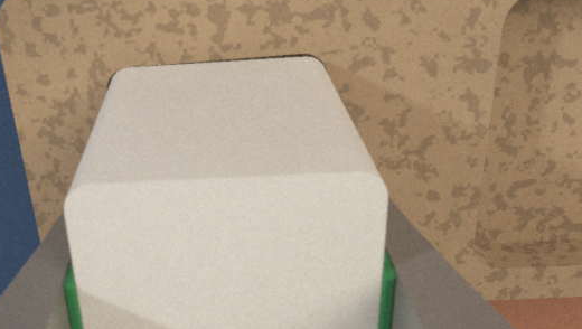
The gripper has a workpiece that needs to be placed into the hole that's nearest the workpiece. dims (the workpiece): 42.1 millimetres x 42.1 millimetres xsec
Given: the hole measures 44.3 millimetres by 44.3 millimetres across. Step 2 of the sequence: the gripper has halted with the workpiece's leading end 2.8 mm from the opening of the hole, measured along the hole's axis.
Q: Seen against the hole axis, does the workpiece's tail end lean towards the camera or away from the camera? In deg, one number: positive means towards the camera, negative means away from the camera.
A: 0
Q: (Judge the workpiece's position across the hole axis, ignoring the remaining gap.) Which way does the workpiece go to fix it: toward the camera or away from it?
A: Away from the camera, 2 mm.
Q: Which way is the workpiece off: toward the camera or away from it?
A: Toward the camera, 2 mm.
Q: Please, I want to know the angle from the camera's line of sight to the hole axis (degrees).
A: 25
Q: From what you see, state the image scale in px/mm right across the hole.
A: 4.7
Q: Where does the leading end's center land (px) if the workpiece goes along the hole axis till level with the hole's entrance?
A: (220,154)
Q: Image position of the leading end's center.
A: (220,160)
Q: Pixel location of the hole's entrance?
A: (220,161)
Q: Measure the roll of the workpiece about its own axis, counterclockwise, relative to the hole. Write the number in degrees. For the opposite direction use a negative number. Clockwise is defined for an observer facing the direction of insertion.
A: -1
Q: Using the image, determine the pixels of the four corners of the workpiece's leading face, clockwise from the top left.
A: (108,68), (326,55), (320,242), (130,250)
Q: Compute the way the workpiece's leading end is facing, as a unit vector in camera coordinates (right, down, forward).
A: [0.06, -0.46, 0.89]
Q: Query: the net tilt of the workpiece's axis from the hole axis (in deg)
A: 0
